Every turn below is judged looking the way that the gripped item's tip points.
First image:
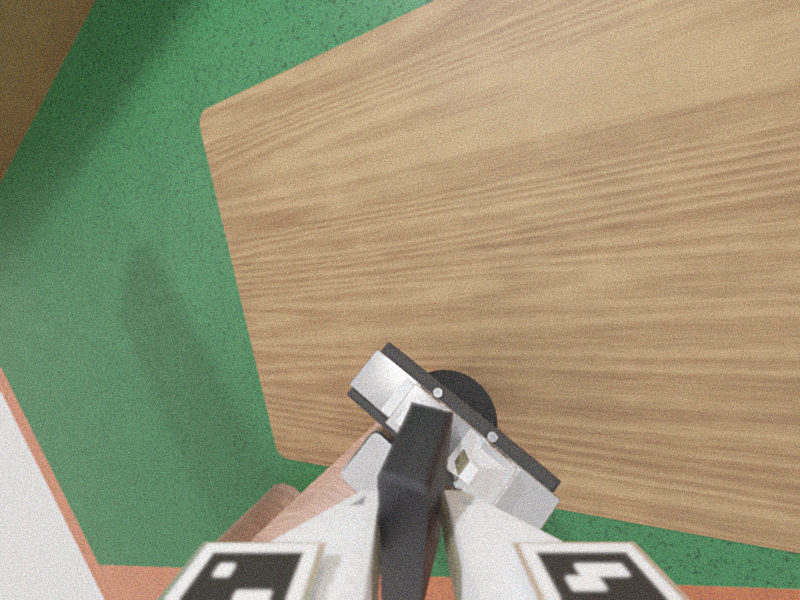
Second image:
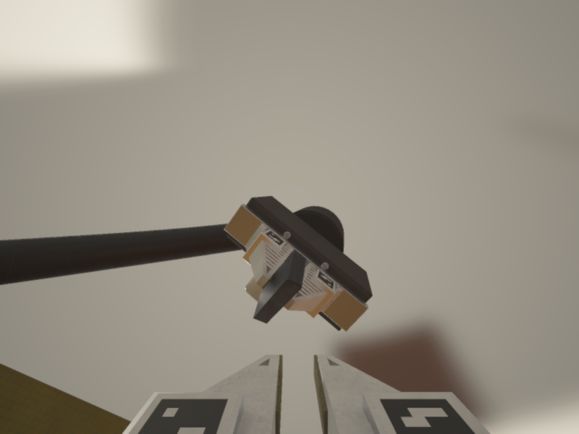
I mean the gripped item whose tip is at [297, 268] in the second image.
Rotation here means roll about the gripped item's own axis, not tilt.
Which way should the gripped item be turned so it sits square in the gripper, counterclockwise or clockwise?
counterclockwise
